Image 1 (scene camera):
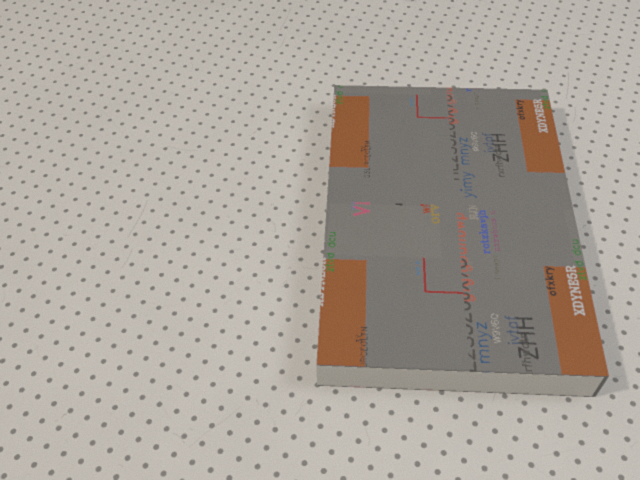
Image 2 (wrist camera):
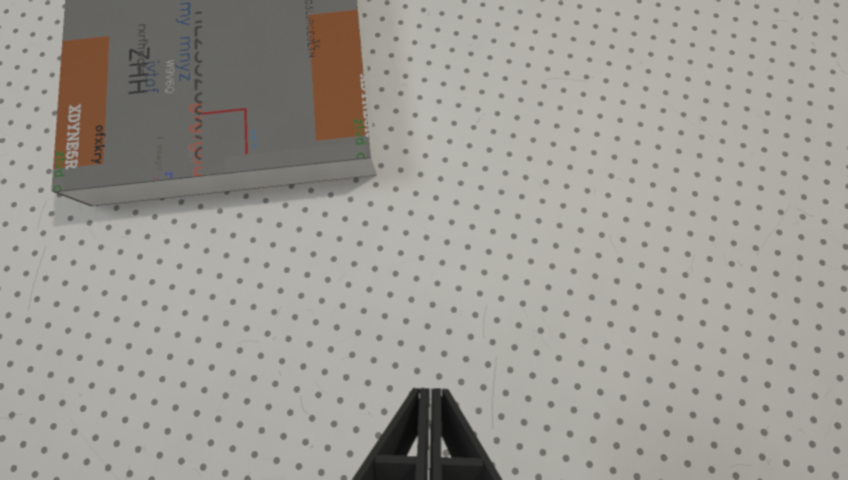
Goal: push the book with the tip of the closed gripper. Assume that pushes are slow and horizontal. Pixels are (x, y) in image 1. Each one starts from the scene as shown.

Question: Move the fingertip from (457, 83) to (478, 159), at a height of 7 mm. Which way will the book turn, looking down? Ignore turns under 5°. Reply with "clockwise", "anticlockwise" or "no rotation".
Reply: clockwise

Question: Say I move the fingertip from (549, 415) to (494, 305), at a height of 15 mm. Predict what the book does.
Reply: It slides along with almost no turn.
